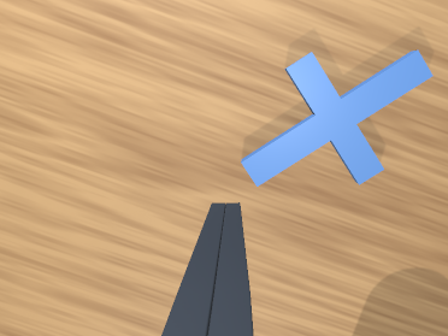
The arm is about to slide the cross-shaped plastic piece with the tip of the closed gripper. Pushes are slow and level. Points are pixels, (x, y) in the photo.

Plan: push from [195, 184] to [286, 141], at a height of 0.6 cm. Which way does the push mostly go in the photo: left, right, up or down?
right

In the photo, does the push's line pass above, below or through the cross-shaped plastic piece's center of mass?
Through it

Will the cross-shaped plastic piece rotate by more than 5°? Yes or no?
No
